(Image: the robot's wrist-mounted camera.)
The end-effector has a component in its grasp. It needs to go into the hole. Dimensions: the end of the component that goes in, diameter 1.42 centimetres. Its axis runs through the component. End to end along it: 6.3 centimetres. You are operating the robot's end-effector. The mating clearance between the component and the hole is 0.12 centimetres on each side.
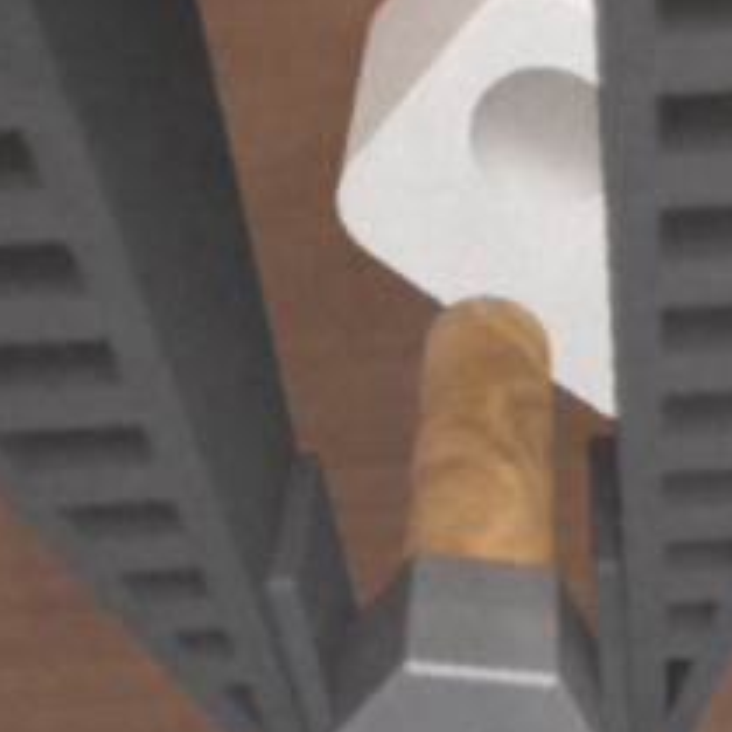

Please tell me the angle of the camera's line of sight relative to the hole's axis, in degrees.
34 degrees
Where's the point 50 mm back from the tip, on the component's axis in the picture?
(475, 655)
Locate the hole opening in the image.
(546, 141)
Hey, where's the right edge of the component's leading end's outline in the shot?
(551, 360)
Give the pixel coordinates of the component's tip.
(488, 353)
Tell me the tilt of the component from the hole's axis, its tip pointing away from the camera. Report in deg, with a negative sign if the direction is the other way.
+11
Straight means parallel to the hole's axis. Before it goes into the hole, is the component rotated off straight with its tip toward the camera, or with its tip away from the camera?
It's rotated with its tip away from the camera.
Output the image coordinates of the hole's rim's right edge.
(623, 152)
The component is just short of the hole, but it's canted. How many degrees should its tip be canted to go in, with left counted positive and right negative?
-2°
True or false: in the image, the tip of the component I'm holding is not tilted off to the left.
False
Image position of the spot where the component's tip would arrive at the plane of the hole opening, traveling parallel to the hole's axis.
(495, 276)
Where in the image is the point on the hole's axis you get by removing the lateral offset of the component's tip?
(541, 220)
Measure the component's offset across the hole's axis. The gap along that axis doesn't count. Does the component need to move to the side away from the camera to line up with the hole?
No
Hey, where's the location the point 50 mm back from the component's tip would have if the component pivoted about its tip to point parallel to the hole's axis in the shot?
(454, 719)
